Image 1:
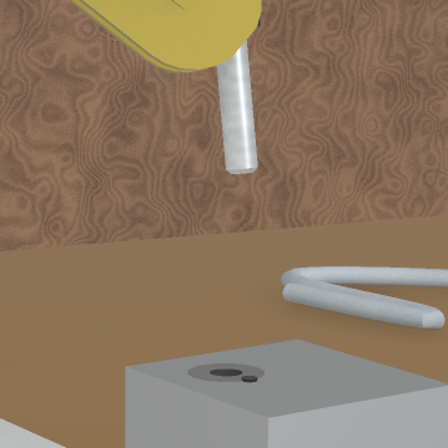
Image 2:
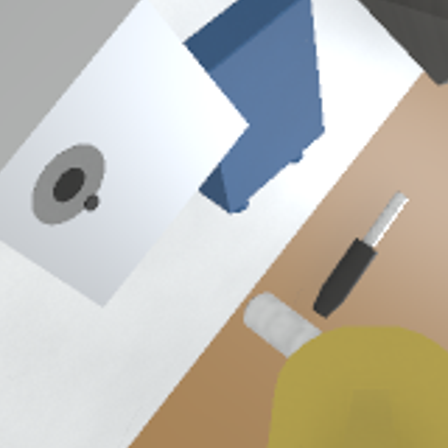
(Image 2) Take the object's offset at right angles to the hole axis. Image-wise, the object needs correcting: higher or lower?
Lower
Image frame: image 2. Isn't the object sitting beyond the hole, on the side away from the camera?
Yes
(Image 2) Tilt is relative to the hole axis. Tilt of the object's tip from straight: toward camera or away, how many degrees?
Away, 8.2°
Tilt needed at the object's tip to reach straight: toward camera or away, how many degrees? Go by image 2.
Toward, 8.2°
